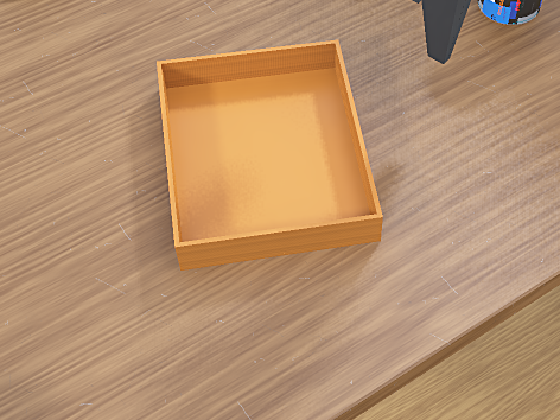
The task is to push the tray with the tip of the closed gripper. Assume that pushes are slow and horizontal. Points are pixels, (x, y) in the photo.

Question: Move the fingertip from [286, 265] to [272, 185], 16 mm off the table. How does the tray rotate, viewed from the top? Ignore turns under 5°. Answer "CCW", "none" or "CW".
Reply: none
